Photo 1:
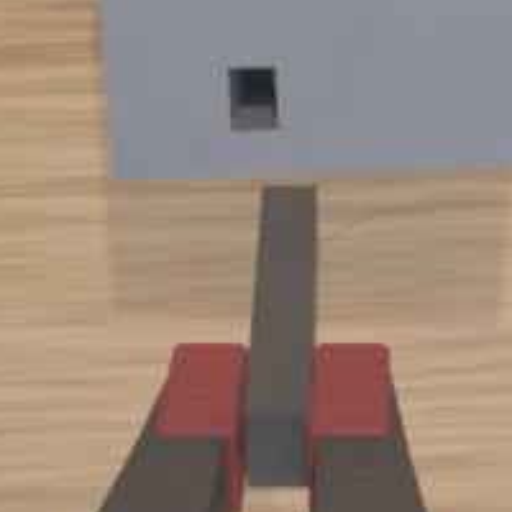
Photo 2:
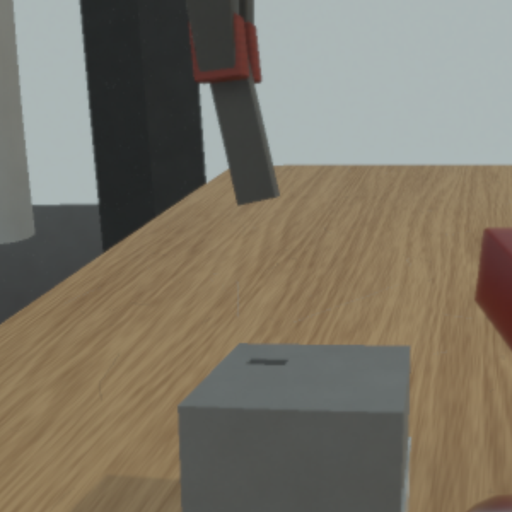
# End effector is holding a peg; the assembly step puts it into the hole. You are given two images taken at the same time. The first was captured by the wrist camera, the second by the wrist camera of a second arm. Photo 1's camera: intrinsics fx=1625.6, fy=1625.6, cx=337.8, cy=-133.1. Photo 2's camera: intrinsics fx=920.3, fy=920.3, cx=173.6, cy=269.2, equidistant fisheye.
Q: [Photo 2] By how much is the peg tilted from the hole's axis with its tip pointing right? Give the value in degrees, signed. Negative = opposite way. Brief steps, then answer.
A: Tip at (259, 200)
30 mm back along its center line: (232, 85)
If it were straight, that would be at (255, 82)
The difference has a component of 22.6 px left
At about 3.96 px/mm, that's 22.6 / 3.96 = 5.7 mm
Its rear end leans asin(5.7 / 30) = 11° that way, so its tip points right
=> 11
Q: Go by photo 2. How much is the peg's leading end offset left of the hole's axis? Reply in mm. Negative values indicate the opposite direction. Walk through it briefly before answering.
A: Tip at (259, 200), hole at (267, 361)
Gap along the axis ≈ 43.5 mm
Pushed straight in, it lands at (262, 368)
Its miss has a component of 4.4 px left
Scale that way ≈ 3.78 px/mm
Offset = 4.4 / 3.78 = 1.2 mm
=> 1.2
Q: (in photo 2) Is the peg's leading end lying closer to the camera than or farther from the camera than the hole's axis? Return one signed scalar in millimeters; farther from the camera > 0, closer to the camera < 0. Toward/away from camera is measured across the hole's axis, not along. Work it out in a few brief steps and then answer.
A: Photo 2: tip at (259, 200), hole at (267, 361)
Photo 1: tip at (290, 218), hole at (253, 100)
Let g be the gap along the axis, d the offset away from photo 2's camera, and s the offset to the right in photo 2
s ≈ -1.2 mm
In photo 2 it looks 40.5 mm out along the axis: 0.97 g + 0.23 d = 40.5
In photo 1 it looks 7.9 mm across the axis (right is positive): -0.91 d - 0.42 s = 7.9
Solving: g = 43.7 mm, d = -8.1 mm
=> -8.1
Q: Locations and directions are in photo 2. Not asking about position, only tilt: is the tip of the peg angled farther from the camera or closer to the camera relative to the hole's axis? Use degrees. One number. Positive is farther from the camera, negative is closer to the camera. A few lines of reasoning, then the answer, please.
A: If it were straight, the peg would be seen about 87° from end-on
It's seen about 88° from end-on
Its rear end leans 88 - 87 = 1° farther from the camera, so its tip points closer to the camera
=> -1
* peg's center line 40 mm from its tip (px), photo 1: (278, 447)
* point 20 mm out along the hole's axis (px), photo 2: (265, 287)
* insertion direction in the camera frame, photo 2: [0.04, 0.99, 0.13]
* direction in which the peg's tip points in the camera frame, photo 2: [0.22, 0.97, 0.08]
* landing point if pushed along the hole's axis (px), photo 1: (306, 96)
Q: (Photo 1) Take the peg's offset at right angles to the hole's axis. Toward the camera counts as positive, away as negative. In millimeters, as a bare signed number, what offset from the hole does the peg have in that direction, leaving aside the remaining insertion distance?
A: 2.0
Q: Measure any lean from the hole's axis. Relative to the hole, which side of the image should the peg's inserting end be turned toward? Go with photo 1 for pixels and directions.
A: Right
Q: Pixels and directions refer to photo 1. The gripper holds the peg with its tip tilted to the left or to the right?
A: The tip is tilted to the left.
